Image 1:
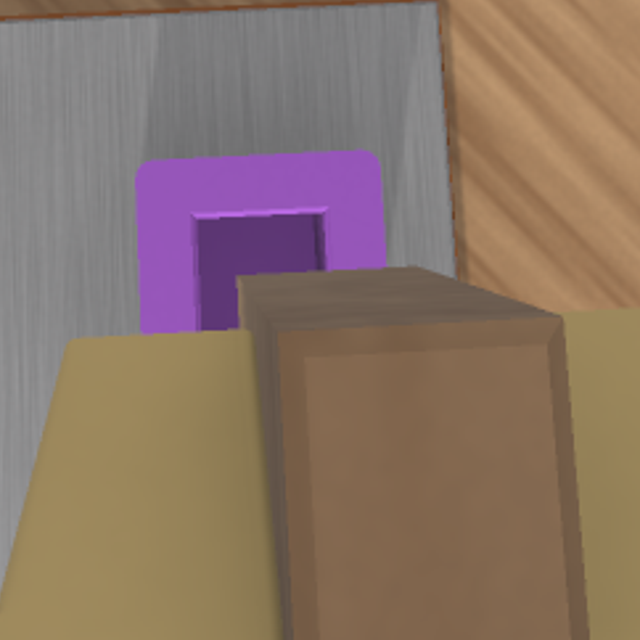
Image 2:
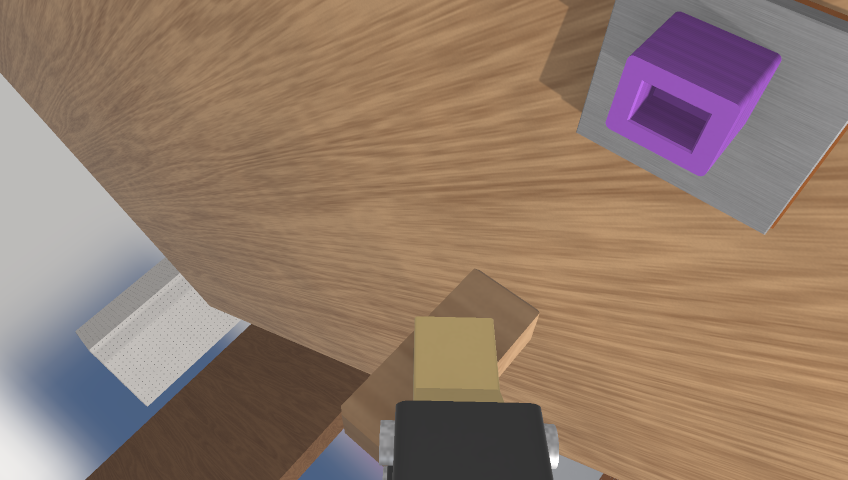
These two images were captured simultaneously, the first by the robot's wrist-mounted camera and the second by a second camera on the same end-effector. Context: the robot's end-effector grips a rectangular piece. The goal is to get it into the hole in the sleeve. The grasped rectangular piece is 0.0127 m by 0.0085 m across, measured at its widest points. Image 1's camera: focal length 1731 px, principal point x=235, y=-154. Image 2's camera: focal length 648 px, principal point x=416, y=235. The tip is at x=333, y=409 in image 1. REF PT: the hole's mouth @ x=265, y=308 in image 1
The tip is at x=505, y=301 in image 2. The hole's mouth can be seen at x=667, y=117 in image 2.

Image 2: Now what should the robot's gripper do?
It's lined up and straight, so push it straight in.
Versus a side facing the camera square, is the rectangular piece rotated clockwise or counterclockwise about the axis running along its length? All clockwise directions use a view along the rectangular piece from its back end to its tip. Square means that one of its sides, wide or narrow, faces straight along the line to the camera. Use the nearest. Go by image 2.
Counterclockwise
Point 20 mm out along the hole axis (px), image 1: x=281, y=328
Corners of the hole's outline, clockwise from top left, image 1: x=196, y=218, x=323, y=212, x=334, y=398, x=204, y=406
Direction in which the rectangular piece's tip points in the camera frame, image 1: [-0.04, 0.19, 0.98]
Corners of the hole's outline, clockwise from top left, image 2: x=643, y=82, x=709, y=114, x=690, y=151, x=629, y=120
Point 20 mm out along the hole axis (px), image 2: x=619, y=170
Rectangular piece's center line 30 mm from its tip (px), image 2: x=383, y=437
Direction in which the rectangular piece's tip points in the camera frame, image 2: [0.65, -0.60, 0.47]
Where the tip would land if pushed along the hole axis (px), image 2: x=669, y=118
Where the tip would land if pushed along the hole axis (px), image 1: x=265, y=315
